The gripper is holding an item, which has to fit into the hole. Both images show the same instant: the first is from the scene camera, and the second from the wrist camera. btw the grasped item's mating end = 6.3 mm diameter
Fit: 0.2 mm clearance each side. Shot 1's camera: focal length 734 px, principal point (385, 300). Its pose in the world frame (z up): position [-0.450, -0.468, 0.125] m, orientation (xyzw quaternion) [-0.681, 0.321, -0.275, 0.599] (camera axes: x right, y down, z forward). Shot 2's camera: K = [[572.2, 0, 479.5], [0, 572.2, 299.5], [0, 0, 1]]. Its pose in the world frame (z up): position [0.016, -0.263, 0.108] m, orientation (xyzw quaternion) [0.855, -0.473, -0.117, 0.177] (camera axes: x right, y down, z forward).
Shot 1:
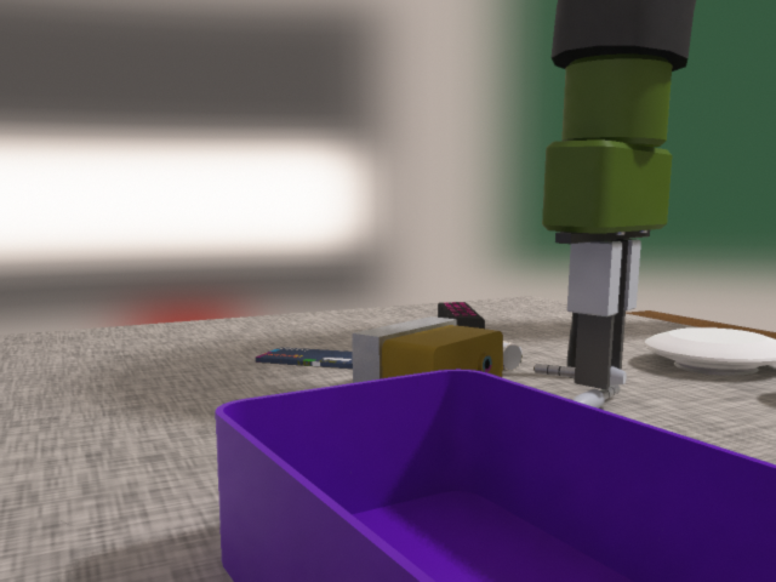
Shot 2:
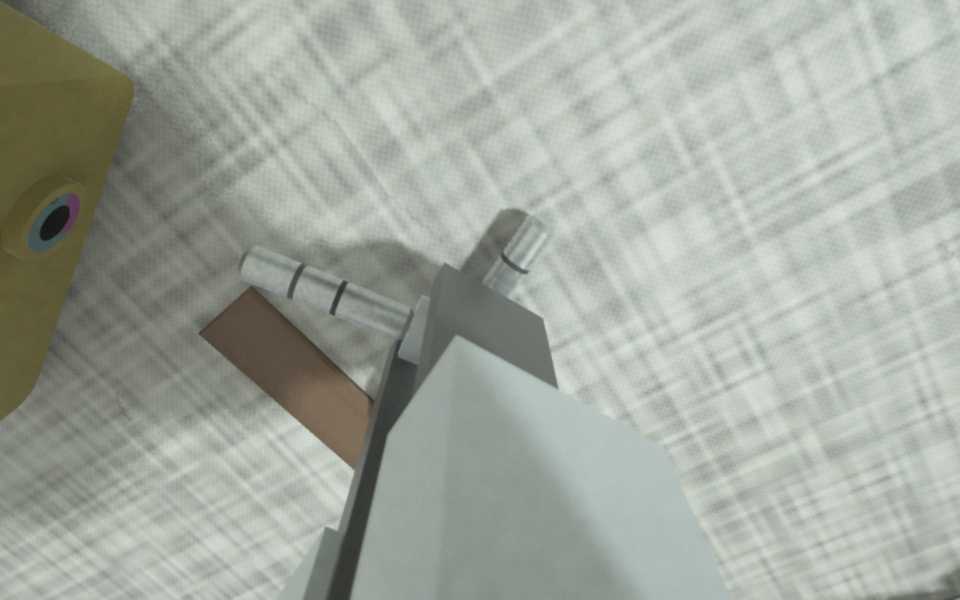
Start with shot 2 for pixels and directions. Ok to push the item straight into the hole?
Not yet. Swing the item's rear end 7 degrees down in the image and 5 degrees farther from the camera, pivoting on its tip. Shift the item 9.1 mm down in the image and 5.0 mm farther from the camera. Then guide it straight in.
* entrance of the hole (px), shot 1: (487, 364)
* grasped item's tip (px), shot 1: (534, 368)
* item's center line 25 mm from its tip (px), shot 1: (573, 372)
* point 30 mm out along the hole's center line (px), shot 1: (528, 370)
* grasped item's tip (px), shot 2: (243, 260)
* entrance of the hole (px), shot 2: (55, 222)
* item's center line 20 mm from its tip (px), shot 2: (355, 304)
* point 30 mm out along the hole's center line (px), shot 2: (225, 311)
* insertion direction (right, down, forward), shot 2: [-0.85, -0.49, -0.19]
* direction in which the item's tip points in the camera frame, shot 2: [-0.92, -0.37, -0.13]
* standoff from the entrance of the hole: 29.1 mm
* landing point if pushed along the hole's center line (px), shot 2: (74, 168)
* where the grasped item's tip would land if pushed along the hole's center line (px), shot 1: (495, 362)
